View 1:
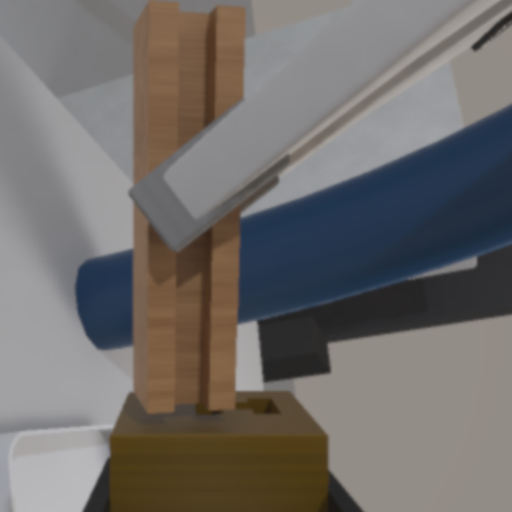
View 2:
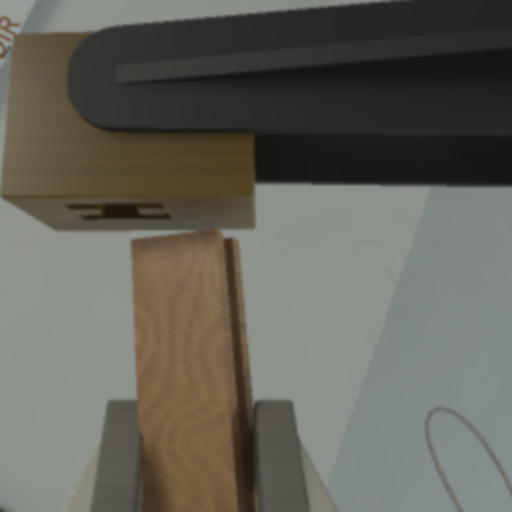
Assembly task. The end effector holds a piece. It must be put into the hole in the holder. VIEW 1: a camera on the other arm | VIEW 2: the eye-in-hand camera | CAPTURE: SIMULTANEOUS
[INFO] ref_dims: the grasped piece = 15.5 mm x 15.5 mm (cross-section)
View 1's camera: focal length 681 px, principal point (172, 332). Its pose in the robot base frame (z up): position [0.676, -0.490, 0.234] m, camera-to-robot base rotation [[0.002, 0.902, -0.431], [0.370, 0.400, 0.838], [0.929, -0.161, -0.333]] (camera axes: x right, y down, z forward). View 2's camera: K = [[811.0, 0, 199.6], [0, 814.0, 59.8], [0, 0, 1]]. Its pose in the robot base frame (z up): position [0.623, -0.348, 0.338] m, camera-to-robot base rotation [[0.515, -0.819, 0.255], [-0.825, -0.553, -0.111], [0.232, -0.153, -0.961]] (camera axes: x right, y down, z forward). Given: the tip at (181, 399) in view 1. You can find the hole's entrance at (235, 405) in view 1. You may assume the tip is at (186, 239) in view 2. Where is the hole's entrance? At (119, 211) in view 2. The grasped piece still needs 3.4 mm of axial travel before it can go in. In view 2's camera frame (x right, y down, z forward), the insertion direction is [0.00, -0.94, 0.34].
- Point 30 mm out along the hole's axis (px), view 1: (236, 254)
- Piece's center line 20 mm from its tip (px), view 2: (194, 357)
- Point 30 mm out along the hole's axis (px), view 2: (113, 402)
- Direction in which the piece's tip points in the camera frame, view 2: [-0.07, -0.93, 0.36]
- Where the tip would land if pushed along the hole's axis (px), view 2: (186, 220)
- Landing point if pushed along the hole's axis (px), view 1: (181, 417)
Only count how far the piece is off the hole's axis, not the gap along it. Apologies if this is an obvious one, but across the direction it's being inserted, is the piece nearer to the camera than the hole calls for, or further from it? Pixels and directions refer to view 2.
further
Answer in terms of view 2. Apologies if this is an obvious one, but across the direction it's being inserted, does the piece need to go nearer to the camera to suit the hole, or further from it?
nearer
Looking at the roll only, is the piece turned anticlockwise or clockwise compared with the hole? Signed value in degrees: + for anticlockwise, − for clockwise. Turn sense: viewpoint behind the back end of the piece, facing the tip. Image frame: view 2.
13.0
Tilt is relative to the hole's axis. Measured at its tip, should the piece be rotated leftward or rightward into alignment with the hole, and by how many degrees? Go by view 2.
Rightward, 4.1°
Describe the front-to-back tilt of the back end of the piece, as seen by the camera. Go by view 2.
Leaning toward the camera
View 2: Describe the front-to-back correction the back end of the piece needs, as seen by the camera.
Leaning away from the camera
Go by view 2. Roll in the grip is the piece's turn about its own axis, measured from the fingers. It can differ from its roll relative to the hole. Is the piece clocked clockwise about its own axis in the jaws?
No
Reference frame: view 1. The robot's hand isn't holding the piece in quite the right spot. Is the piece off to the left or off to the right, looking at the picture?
It's off to the left.
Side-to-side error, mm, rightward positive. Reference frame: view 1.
-10.3 mm
